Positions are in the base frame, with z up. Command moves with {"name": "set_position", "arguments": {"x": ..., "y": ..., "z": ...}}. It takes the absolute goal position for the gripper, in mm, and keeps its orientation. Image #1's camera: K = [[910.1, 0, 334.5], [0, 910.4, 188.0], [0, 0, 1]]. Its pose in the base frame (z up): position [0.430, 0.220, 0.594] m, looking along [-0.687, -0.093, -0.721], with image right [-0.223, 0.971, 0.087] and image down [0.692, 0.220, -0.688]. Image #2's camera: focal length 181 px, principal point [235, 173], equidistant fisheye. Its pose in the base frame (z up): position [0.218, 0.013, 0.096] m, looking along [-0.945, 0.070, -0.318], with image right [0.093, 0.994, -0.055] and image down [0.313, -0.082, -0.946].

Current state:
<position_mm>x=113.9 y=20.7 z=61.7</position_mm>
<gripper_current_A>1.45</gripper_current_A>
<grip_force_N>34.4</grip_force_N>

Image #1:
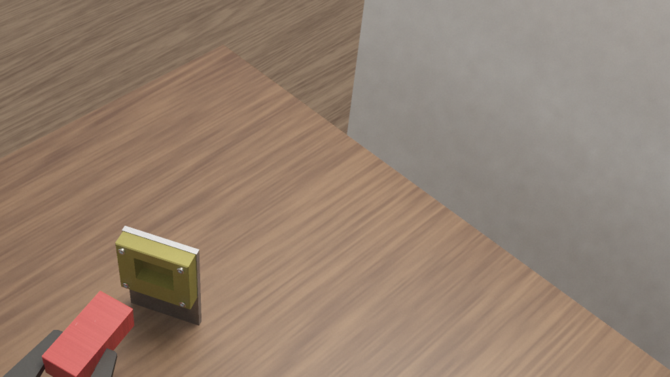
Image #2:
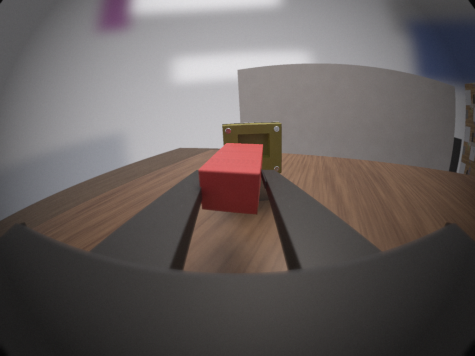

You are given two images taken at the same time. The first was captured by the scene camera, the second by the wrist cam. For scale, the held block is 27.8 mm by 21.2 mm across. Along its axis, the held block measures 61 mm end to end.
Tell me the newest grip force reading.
34.4 N

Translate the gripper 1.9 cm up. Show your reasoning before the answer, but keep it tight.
Now at x=113.9 y=20.7 z=61.7
Move by x=0.0 y=0.0 z=19.0
x: 113.9 + 0.0 = 113.9
y: 20.7 + 0.0 = 20.7
z: 61.7 + 19.0 = 80.7
Final answer: {"name": "set_position", "arguments": {"x": 113.9, "y": 20.7, "z": 80.7}}
